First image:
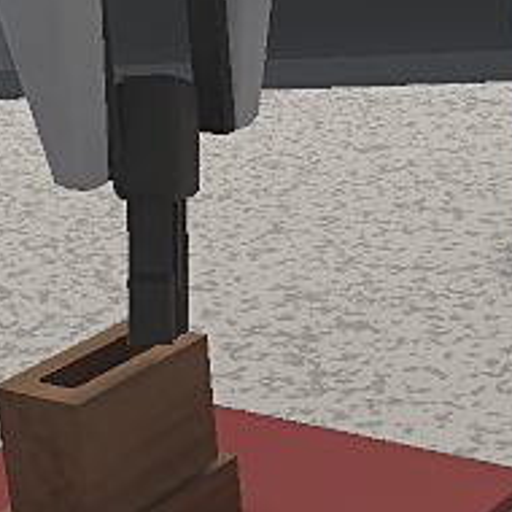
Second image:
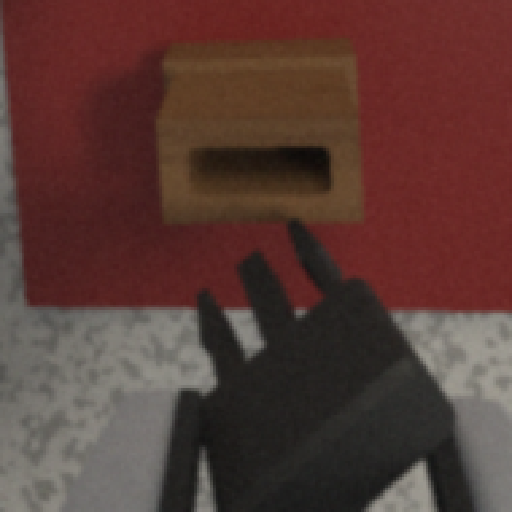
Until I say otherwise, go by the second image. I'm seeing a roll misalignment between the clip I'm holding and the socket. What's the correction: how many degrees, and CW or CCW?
31° CW
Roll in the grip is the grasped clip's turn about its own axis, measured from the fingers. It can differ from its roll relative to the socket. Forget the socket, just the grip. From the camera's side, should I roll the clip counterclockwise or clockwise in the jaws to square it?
clockwise
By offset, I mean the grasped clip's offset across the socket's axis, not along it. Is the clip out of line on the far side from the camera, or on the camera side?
On the far side from the camera, 11.6 mm.
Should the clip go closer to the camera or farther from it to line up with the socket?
Closer
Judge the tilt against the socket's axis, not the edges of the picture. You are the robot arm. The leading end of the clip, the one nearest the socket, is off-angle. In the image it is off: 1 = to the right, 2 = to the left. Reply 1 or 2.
2
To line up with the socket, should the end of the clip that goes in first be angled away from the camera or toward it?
toward
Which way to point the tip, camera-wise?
Toward the camera.
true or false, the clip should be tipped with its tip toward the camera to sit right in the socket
true
